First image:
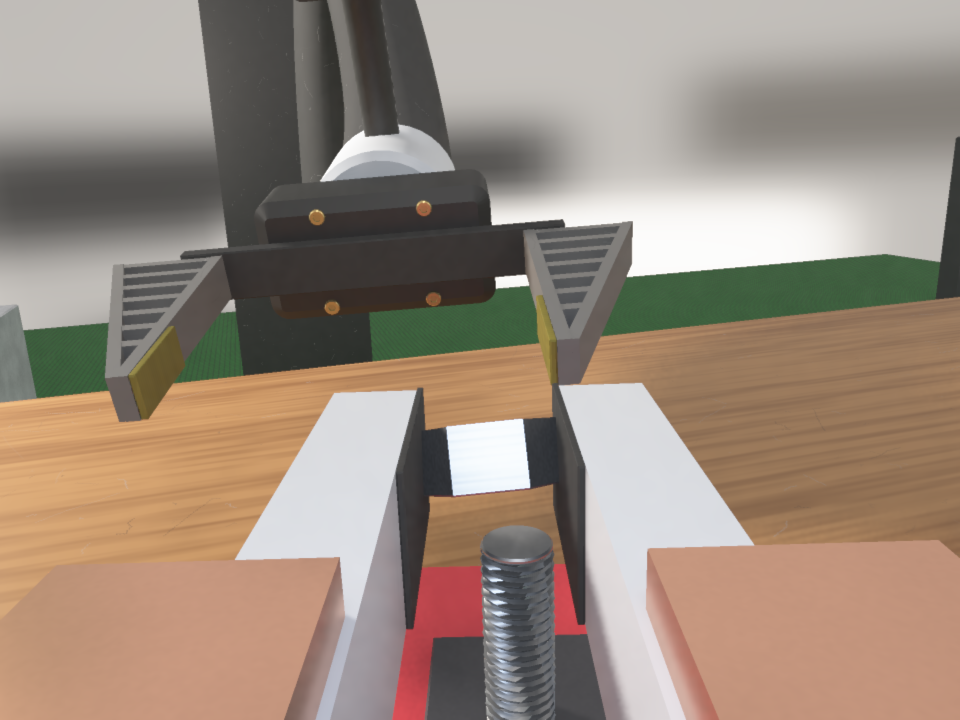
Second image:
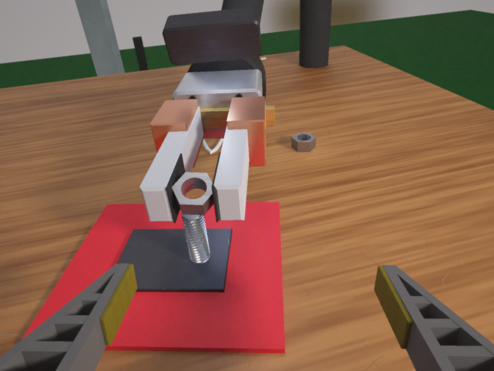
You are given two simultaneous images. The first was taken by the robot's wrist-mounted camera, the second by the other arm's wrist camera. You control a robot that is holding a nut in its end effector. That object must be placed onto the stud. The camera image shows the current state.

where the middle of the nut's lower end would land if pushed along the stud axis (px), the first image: [494, 541]
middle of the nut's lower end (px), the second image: [196, 199]
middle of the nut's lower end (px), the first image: [493, 489]
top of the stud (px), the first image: [516, 541]
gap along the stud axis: 9.0 mm
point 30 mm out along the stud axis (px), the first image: [512, 359]
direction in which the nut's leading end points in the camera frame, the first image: [0.10, 0.99, -0.11]
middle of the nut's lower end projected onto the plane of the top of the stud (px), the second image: [198, 212]
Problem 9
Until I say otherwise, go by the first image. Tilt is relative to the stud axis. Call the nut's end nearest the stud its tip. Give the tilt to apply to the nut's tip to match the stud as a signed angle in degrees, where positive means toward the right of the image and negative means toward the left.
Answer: -5°
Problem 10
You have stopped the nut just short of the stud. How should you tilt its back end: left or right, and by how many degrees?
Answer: Right, 5°
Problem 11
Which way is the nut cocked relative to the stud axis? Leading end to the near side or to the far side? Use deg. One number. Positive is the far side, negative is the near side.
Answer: -21
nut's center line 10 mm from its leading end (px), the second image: [193, 188]
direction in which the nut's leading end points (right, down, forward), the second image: [0.00, 0.56, 0.83]
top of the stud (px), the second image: [192, 212]
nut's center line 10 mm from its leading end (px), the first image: [486, 425]
